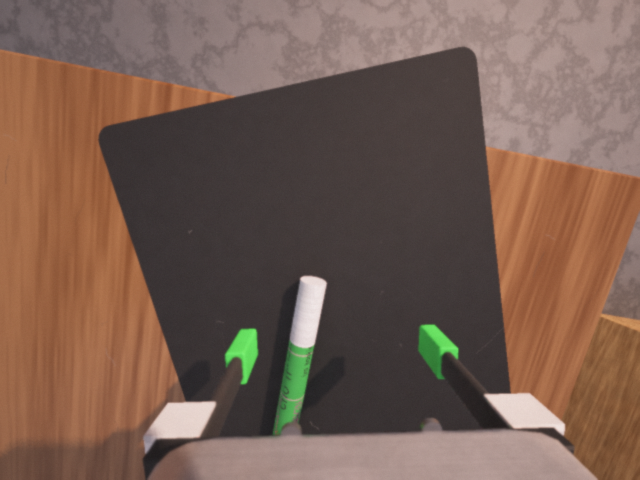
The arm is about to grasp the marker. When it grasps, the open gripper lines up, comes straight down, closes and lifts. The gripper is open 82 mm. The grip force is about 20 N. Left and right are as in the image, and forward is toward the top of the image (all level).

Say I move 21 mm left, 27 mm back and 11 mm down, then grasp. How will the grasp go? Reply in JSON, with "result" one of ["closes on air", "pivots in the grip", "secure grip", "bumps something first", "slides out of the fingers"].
{"result": "closes on air"}

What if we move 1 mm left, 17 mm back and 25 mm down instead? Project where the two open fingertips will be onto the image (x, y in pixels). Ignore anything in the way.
(266, 344) and (397, 341)

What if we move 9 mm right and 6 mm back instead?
(275, 352) and (435, 348)

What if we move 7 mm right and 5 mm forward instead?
(270, 333) and (433, 329)
